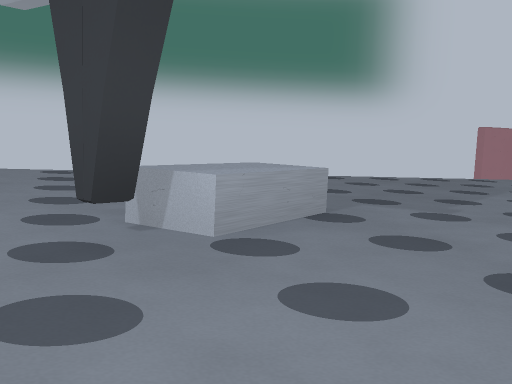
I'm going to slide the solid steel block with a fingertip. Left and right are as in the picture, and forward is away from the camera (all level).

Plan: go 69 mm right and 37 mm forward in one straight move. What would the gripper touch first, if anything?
The solid steel block
